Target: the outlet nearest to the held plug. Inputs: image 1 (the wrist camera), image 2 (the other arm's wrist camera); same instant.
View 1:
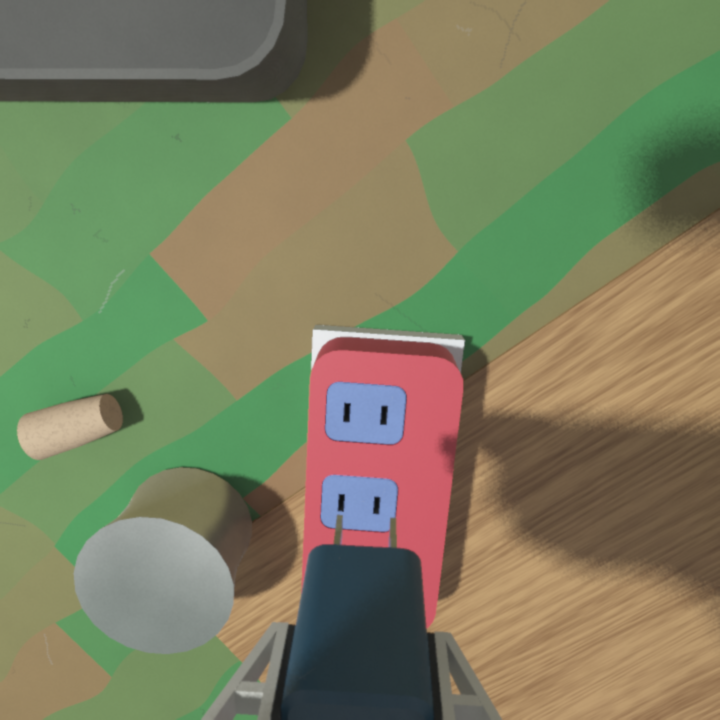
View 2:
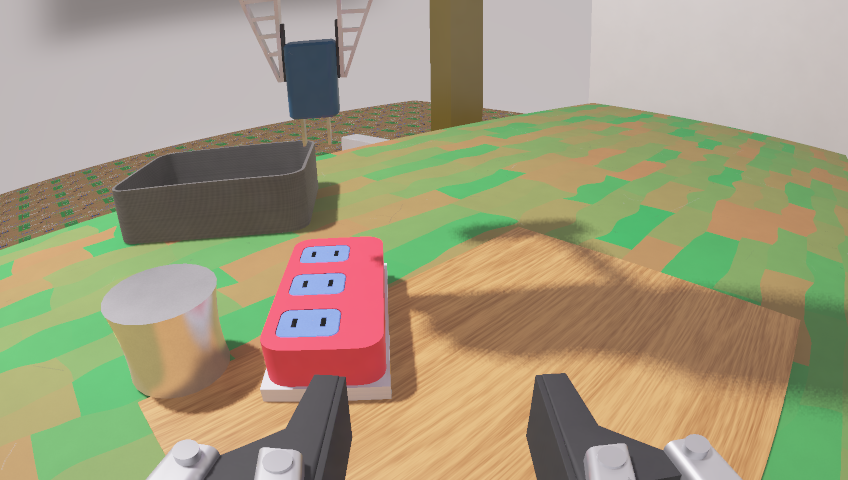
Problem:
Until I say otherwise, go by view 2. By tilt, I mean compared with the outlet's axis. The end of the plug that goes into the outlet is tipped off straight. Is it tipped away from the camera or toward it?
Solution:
away

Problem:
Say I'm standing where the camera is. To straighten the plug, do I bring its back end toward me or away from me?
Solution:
Away

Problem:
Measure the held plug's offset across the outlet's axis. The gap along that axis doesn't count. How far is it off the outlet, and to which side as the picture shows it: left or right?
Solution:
1 mm to the right

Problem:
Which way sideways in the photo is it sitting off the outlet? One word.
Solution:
right

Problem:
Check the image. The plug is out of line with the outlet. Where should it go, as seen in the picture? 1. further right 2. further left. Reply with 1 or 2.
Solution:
2

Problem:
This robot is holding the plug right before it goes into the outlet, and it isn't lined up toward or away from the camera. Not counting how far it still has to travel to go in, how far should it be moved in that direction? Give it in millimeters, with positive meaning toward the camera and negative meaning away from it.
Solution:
-4 mm
